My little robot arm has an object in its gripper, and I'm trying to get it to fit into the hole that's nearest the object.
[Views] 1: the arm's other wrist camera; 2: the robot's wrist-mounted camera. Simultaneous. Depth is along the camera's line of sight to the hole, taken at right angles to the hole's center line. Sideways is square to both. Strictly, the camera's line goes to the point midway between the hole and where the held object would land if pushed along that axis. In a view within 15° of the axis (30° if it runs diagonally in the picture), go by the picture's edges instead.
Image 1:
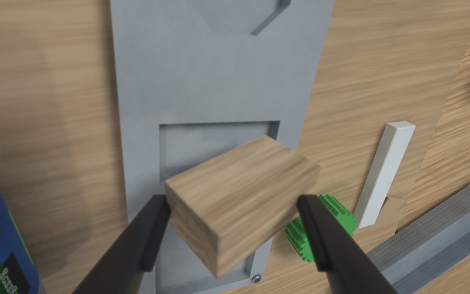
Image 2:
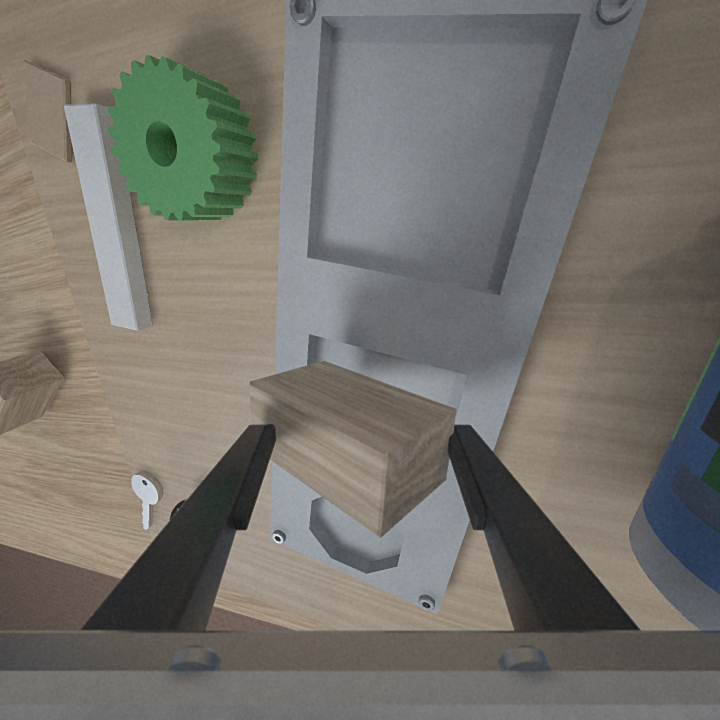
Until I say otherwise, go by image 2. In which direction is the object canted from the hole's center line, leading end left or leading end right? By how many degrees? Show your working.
Leading end at (379, 413)
20 mm back along its center line: (331, 437)
If it were straight, that would be at (355, 450)
The difference has a component of 27.9 px left
At about 3.92 px/mm, that's 27.9 / 3.92 = 7.1 mm
Its tail end leans asin(7.1 / 20) = 21° that way, so its leading end points right
So: Right, 21°
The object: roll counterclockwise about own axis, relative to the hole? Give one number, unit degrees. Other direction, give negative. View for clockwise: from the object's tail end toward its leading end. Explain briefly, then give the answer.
Across its leading end, its midline runs from (377, 442) to (382, 382)
Matched to the hole, that would run from (374, 440) to (385, 384)
So it's rolled about 7° counterclockwise
So: 7
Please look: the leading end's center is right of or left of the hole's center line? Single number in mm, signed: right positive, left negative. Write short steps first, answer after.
Leading end at (379, 413), hole at (377, 390)
Gap along the axis ≈ 16.5 mm
Pushed straight in, it lands at (394, 390)
Its miss has a component of 14.5 px right
Scale that way ≈ 2.93 px/mm
Offset = 14.5 / 2.93 = 4.9 mm
So: 4.9
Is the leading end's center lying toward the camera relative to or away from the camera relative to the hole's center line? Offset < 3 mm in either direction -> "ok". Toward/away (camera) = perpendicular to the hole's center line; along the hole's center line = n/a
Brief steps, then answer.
Image 2: leading end at (379, 413), hole at (377, 390)
Image 1: leading end at (220, 175), hole at (221, 150)
Let g be the gap along the axis, d the offset away from image 2's camera, and s the offset to the right in image 2
s ≈ 4.9 mm
In image 2 it looks 5.1 mm out along the axis: 0.52 g + 0.85 d - 0.03 s = 5.1
In image 1 it looks 7.9 mm out along the axis: 0.57 g - 0.46 d - 0.68 s = 7.9
Solving: g = 16.5 mm, d = -3.9 mm
So: Toward
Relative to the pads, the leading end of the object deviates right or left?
Right
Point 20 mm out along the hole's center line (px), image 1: (237, 174)
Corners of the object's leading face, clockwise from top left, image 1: (165, 180), (262, 135), (258, 171), (170, 221)
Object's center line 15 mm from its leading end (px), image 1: (246, 195)
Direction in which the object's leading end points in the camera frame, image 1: [-0.67, -0.44, 0.60]
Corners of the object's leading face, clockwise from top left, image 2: (326, 362), (455, 409), (445, 476), (325, 415)
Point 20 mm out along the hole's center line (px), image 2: (356, 418)
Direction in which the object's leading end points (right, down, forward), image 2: [0.67, -0.20, 0.72]
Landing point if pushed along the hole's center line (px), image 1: (208, 154)
